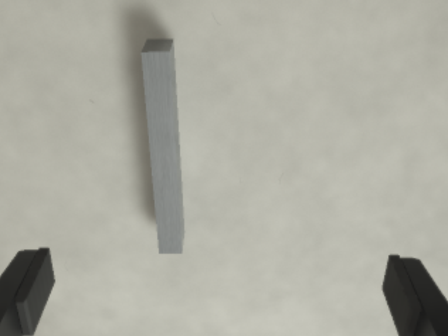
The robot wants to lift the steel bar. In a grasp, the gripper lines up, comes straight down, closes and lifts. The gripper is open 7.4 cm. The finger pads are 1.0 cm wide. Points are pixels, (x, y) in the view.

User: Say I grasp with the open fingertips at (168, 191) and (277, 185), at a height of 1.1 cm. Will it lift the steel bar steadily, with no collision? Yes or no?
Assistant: No
